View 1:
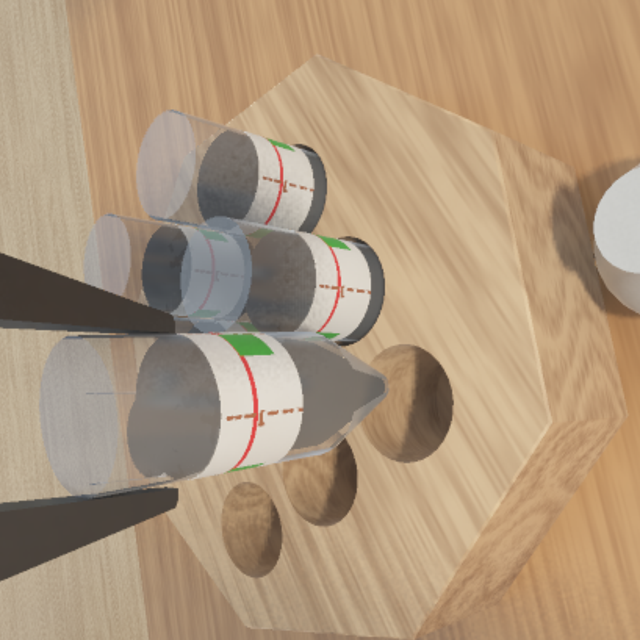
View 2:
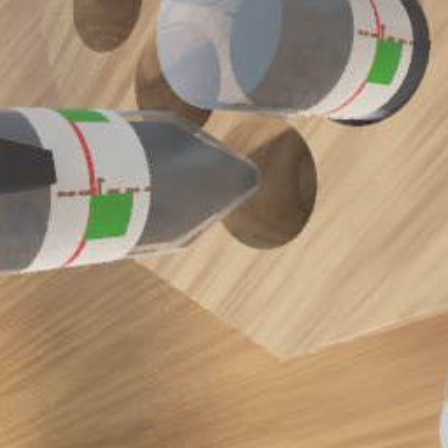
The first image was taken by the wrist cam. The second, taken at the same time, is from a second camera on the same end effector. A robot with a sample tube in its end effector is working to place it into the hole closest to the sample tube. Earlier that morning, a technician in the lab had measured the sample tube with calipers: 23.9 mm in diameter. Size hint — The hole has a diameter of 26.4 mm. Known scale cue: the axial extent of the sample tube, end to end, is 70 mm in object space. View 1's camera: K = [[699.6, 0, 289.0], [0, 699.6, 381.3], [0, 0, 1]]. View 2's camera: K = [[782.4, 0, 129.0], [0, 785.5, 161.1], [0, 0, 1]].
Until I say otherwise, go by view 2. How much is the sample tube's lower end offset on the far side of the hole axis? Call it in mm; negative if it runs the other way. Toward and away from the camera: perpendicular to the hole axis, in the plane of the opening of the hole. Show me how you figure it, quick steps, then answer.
View 2: tip at (249, 177), hole at (260, 182)
View 1: tip at (378, 386), hole at (402, 403)
Let g be the gap along the axis, d the offset away from view 2's camera, and s the offset downward in view 2
s ≈ -1.1 mm
In view 2 it looks 2.1 mm out along the axis: 0.62 g + 0.79 d = 2.1
In view 1 it looks -3.9 mm across the axis (down is positive): 0.97 d + 0.24 s = -3.9
Solving: g = 8.2 mm, d = -3.7 mm
Answer: -3.7

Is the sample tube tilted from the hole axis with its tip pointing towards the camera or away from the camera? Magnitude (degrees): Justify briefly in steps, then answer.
Tip at (249, 177)
30 mm back along its center line: (124, 184)
If it were straight, that would be at (130, 179)
The difference has a component of 6.5 px away from the camera
At about 4.14 px/mm, that's 6.5 / 4.14 = 1.6 mm
Its tail end leans asin(1.6 / 30) = 3° that way, so its tip points towards the camera
Answer: towards, 3°

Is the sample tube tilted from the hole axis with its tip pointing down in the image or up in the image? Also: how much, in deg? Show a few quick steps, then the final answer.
Tip at (249, 177)
30 mm back along its center line: (124, 184)
If it were straight, that would be at (130, 179)
The difference has a component of 4.6 px down in the image
At about 6.2 px/mm, that's 4.6 / 6.2 = 0.7 mm
Its tail end leans asin(0.7 / 30) = 1° that way, so its tip points up in the image
Answer: up, 1°

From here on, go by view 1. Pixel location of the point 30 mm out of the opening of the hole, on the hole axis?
(306, 407)

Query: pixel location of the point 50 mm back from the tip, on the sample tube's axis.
(186, 406)

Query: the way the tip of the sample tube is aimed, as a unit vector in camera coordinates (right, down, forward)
[0.72, -0.06, 0.69]

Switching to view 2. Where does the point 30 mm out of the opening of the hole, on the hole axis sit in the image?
(150, 185)

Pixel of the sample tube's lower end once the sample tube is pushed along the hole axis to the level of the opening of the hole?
(275, 176)

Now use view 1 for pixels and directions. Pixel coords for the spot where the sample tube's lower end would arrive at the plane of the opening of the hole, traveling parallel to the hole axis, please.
(401, 386)
